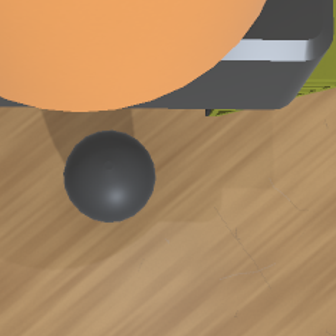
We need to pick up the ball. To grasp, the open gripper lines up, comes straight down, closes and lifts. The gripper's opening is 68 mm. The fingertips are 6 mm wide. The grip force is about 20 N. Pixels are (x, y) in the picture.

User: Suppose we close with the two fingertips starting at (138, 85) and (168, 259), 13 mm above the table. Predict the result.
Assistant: It slips out as the fingers close.
